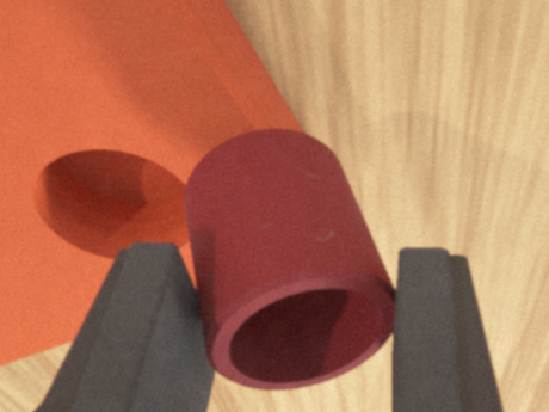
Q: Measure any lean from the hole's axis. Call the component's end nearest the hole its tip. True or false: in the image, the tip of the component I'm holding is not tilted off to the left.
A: False
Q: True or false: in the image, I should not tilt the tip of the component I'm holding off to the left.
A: True
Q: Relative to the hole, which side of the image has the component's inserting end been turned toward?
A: Left
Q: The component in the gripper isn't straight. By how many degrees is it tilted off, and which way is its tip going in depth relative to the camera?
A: 5°, tip away from the camera
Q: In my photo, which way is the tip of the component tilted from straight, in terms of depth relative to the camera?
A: Away from the camera
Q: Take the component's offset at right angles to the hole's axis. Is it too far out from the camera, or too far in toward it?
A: Too far in toward the camera, 12.6 mm.
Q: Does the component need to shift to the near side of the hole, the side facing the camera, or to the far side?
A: far
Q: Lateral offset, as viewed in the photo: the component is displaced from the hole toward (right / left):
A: Right
